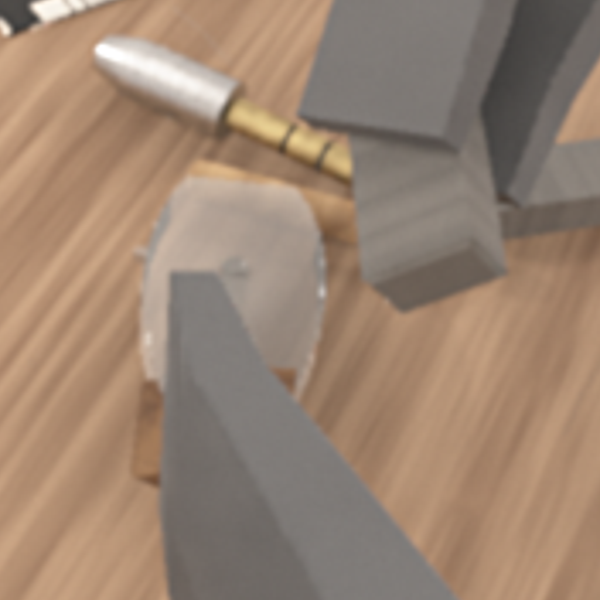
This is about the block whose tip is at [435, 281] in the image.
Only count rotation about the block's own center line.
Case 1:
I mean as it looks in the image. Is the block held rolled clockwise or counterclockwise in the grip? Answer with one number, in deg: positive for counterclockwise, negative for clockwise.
-4
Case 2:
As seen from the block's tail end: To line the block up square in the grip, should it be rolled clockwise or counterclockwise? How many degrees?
4 degrees clockwise
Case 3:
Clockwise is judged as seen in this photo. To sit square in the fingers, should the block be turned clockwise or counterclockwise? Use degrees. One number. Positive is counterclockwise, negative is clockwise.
4
